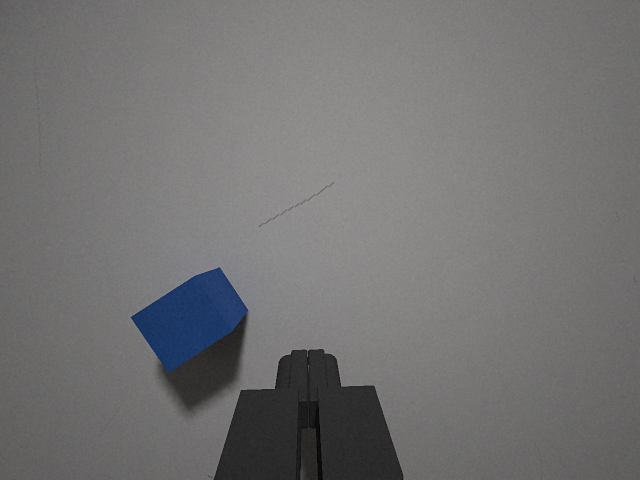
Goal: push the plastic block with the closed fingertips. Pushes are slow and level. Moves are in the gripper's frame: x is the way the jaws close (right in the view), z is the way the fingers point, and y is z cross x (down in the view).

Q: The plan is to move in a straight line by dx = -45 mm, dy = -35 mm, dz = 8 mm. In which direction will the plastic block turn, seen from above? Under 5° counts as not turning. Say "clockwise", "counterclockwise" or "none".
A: counterclockwise

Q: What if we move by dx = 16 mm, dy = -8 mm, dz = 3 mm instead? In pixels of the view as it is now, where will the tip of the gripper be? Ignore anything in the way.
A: (340, 341)
